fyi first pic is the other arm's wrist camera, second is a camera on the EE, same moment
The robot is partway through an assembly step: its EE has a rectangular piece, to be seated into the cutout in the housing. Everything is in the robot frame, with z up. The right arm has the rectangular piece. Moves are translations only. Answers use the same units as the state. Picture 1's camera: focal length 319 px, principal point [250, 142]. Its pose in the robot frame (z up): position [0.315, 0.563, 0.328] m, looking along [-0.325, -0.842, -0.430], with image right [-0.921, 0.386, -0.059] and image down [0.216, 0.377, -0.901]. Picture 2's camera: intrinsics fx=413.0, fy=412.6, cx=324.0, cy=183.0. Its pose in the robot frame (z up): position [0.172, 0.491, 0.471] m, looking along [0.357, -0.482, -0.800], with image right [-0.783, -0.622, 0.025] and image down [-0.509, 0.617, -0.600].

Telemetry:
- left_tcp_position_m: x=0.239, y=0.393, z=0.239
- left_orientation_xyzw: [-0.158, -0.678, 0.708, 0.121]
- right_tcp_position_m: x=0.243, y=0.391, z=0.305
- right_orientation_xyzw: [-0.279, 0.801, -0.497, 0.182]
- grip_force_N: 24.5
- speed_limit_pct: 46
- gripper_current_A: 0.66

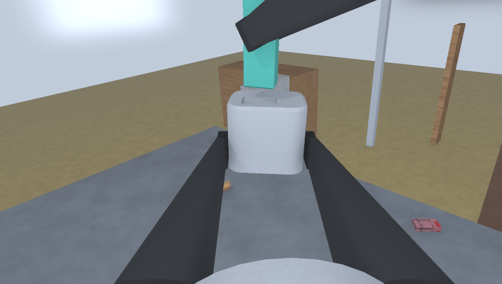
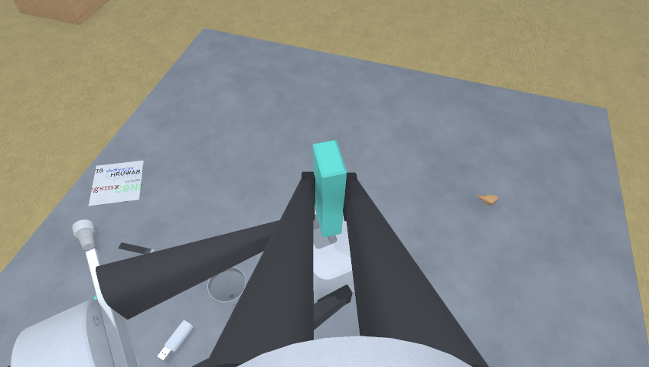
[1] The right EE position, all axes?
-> x=0.243, y=0.391, z=0.305
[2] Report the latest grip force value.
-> 24.5 N
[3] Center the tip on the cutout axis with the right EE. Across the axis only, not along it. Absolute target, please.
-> x=0.245, y=0.395, z=0.305
